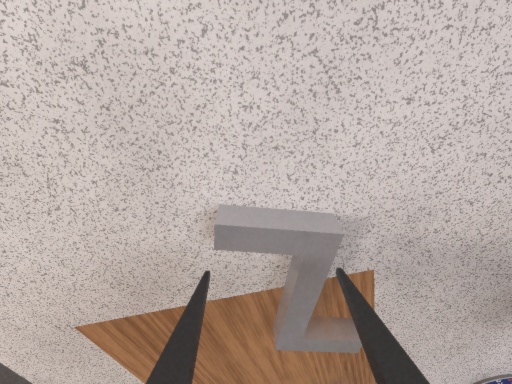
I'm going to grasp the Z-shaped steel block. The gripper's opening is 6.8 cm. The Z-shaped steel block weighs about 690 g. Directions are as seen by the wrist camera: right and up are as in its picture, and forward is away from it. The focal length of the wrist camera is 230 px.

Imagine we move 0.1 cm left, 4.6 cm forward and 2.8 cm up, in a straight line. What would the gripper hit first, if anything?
The Z-shaped steel block

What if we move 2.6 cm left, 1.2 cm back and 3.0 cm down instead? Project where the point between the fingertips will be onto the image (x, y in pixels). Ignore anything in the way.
[222, 341]

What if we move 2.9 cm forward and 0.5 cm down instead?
[270, 263]
